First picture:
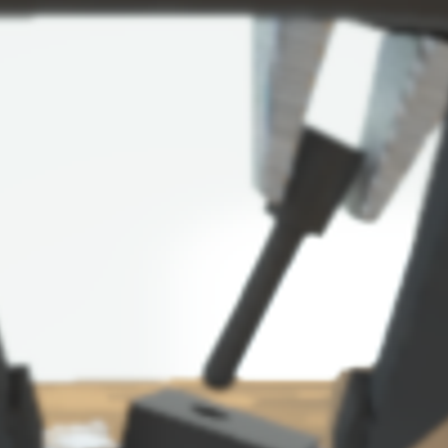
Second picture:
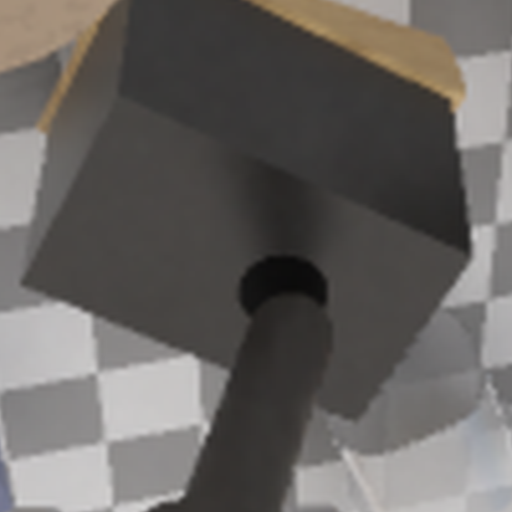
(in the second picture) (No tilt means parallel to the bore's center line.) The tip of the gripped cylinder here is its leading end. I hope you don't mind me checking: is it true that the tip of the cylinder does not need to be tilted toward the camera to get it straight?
No

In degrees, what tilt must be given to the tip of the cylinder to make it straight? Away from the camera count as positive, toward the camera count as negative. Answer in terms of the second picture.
-5°

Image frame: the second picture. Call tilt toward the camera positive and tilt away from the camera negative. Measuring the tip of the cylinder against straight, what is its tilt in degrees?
-5°

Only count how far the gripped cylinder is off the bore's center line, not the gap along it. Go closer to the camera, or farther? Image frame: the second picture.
Farther.

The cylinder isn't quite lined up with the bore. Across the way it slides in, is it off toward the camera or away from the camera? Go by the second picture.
toward

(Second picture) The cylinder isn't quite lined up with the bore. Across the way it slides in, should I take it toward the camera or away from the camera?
away

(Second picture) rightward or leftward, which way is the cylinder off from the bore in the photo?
rightward

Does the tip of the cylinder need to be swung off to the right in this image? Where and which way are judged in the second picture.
No.

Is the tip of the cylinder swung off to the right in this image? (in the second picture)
Yes.

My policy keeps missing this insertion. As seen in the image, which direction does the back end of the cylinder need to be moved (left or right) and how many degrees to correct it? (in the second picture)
Right, 10 degrees
